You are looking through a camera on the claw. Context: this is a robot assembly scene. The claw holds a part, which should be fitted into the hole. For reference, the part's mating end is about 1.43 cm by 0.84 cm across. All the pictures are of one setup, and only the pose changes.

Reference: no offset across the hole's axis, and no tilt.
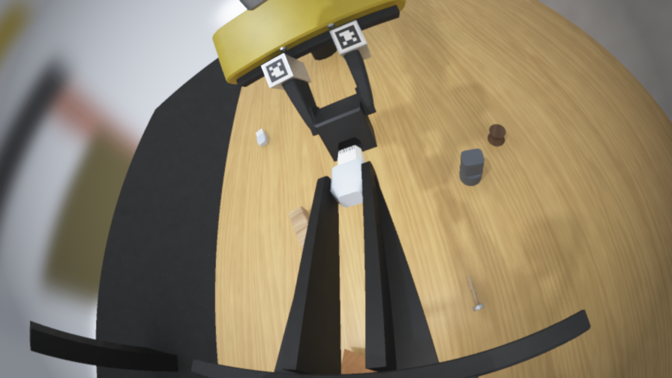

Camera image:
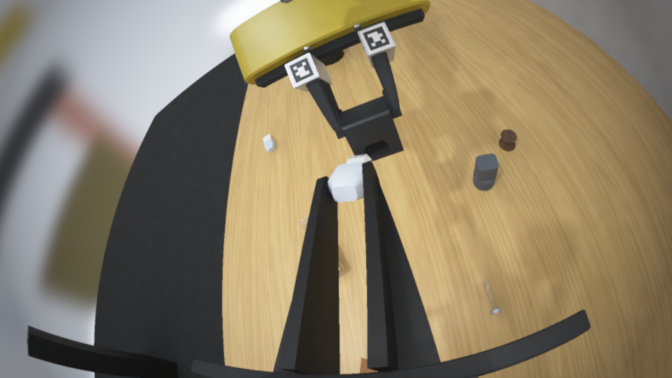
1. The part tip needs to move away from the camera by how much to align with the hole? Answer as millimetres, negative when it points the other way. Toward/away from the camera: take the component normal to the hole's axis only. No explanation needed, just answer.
-3.4

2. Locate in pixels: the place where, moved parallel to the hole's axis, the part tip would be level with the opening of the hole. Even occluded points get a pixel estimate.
[359, 156]

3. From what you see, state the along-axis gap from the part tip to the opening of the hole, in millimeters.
5.5

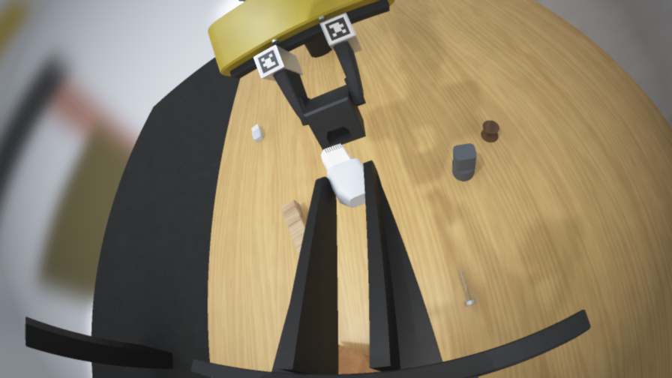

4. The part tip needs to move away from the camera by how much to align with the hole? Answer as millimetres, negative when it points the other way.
-2.7

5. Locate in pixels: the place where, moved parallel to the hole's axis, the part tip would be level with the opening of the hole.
[333, 138]

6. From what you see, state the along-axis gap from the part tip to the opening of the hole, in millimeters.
15.1

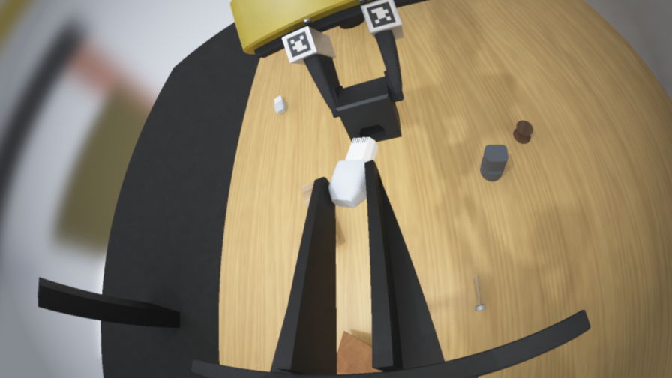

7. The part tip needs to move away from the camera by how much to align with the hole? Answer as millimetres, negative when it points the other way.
-2.9

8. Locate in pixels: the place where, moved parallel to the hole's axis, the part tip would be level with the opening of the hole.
[364, 136]

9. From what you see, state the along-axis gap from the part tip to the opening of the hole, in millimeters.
5.5

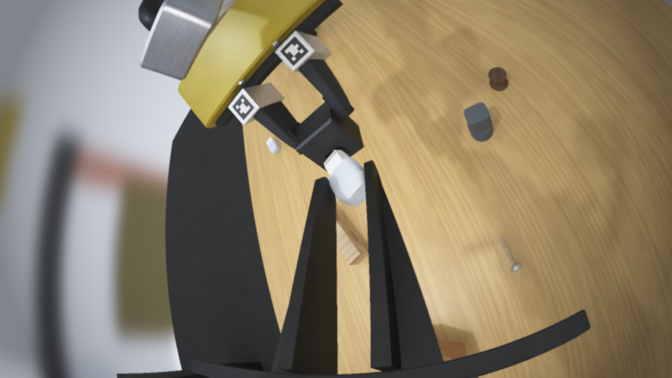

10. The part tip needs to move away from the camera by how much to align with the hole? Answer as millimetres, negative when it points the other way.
+0.7

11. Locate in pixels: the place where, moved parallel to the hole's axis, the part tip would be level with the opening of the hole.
[333, 154]

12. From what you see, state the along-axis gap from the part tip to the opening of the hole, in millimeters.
4.6
